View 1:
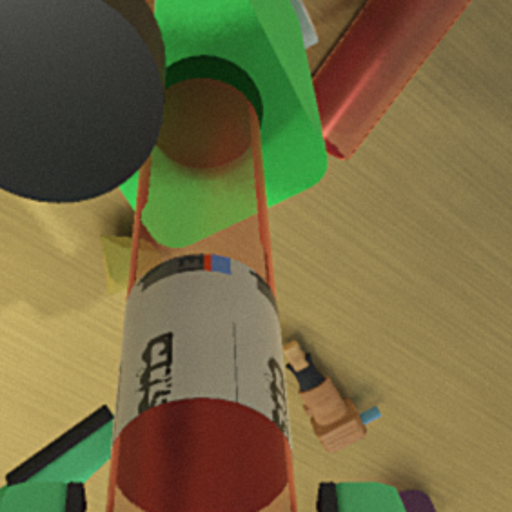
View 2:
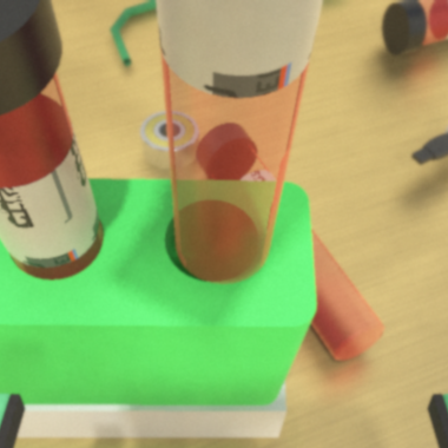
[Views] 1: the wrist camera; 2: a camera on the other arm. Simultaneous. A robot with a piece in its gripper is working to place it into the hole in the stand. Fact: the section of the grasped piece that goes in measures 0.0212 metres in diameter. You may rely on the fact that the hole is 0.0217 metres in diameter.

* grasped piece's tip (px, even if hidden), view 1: x=201, y=132
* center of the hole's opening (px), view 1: x=203, y=113
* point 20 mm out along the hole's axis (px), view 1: x=203, y=167
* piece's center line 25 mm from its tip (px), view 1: x=201, y=202
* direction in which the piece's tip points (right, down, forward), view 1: [0.00, -0.67, 0.75]
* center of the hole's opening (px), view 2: x=212, y=239
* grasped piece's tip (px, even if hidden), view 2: x=222, y=244
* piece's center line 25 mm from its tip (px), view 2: x=227, y=176
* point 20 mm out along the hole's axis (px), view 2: x=213, y=187
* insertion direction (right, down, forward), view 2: [-0.04, 0.36, 0.93]
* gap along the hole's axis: 1 mm
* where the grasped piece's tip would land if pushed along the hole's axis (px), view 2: x=222, y=246
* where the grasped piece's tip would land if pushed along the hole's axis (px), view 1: x=201, y=129
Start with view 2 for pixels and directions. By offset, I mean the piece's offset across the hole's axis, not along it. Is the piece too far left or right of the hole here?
right
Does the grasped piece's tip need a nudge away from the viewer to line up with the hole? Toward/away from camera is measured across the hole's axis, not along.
yes
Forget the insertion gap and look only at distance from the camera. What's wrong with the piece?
Too close to the camera.
